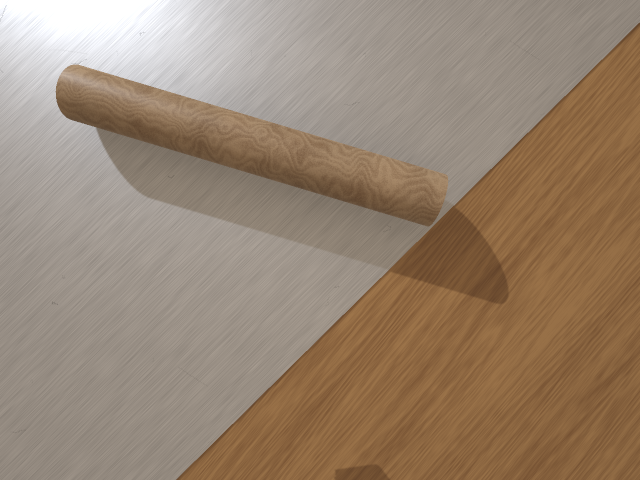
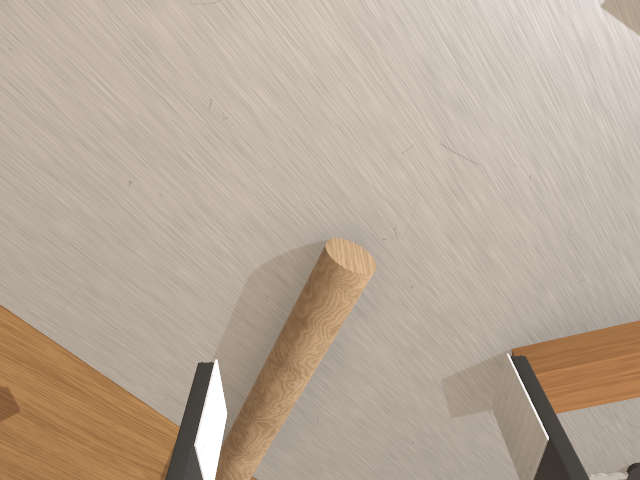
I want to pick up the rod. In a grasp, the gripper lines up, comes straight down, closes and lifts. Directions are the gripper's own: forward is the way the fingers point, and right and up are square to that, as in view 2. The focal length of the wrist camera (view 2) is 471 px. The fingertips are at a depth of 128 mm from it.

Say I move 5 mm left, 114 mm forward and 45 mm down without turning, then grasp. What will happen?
It's held firmly, and lifts cleanly.

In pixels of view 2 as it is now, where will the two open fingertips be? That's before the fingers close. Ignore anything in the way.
(259, 276) and (401, 273)

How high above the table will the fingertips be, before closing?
7 mm

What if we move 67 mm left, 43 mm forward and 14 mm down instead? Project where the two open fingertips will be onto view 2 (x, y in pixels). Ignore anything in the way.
(64, 324) and (269, 320)

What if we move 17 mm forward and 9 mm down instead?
(235, 362) and (475, 357)

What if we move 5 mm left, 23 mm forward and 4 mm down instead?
(221, 340) and (457, 335)
